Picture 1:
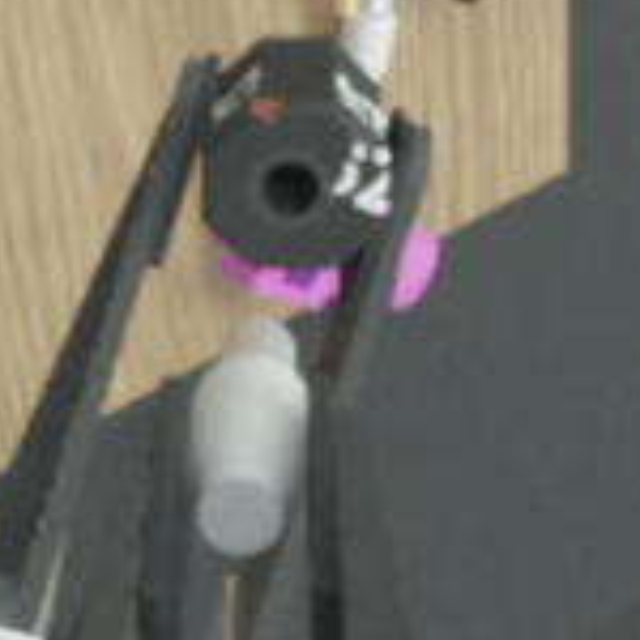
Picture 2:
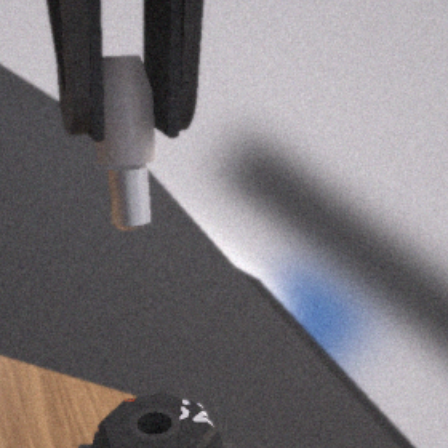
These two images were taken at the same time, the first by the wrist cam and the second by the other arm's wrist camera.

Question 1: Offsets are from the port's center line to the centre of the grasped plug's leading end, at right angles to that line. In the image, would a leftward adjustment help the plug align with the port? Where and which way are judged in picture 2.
No
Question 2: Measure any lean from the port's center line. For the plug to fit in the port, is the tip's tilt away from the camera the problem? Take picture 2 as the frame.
No
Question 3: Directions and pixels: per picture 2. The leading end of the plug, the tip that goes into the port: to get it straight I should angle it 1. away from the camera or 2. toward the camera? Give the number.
1
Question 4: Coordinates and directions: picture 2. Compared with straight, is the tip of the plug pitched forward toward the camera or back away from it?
The tip is pitched forward toward the camera.
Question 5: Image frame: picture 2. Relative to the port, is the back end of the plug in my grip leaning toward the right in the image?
No
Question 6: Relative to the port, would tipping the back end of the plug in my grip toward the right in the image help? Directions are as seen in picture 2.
Yes
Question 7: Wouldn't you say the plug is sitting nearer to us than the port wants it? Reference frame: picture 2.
No
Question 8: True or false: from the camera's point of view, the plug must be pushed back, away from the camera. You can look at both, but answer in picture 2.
False
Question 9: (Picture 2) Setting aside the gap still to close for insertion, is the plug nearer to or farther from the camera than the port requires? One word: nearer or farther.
farther
